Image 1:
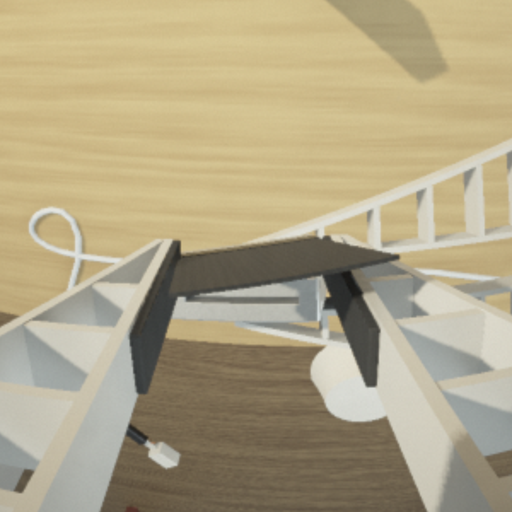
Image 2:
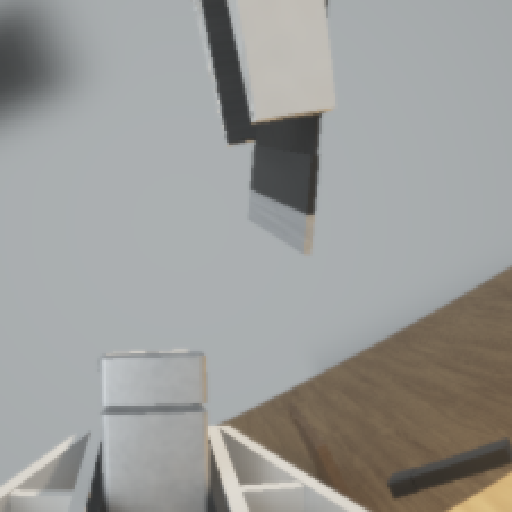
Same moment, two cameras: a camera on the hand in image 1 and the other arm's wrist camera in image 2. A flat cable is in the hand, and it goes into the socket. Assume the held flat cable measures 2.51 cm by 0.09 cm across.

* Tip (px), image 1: (244, 245)
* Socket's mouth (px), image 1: (240, 300)
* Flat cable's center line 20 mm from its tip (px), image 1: (257, 255)
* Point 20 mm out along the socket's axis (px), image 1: (215, 328)
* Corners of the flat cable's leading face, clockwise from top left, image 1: (180, 251), (306, 234), (307, 238), (180, 256)
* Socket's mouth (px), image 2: (152, 352)
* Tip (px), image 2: (275, 234)
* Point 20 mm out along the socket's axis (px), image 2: (148, 190)
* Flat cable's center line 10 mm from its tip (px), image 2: (281, 149)
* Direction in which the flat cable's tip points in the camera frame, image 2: [-0.06, 0.99, 0.14]
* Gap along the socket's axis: 13.3 mm
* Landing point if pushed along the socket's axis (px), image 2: (280, 347)
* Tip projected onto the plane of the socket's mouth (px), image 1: (257, 235)
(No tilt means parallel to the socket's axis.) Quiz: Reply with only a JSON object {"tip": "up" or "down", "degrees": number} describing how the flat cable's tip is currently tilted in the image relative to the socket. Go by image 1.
{"tip": "down", "degrees": 6}
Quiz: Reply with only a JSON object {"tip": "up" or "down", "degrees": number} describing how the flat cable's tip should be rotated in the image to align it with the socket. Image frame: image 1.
{"tip": "up", "degrees": 6}
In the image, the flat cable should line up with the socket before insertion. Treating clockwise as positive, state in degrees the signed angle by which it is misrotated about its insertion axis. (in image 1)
-5°
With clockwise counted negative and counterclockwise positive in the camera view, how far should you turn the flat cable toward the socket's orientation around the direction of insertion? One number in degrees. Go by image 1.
-5°
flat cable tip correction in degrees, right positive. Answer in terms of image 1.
18
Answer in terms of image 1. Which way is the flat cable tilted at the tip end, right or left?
Left
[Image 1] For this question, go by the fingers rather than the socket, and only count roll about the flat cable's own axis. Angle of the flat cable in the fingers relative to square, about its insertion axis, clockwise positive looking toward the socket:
-6°
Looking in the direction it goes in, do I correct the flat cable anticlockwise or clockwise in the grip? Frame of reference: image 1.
clockwise
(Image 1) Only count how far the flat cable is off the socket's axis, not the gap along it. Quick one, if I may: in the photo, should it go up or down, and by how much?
Down, 15.0 mm
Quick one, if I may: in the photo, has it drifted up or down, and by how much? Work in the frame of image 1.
Up, 15.0 mm
